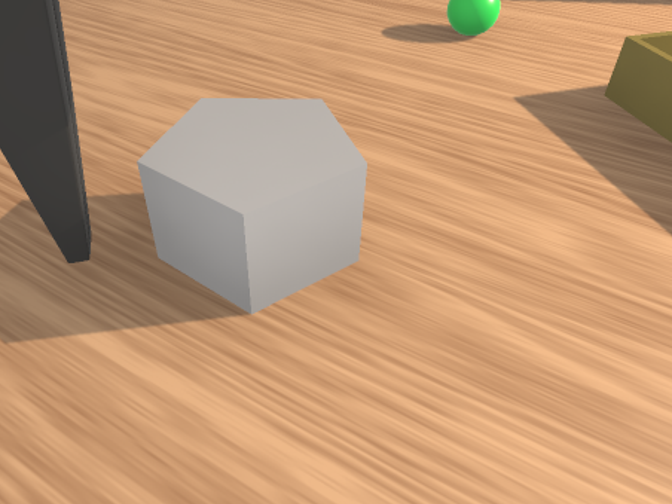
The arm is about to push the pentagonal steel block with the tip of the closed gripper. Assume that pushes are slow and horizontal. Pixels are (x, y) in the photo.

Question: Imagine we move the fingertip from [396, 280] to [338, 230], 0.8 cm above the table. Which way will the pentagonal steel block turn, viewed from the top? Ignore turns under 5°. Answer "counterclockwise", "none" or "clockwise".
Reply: counterclockwise
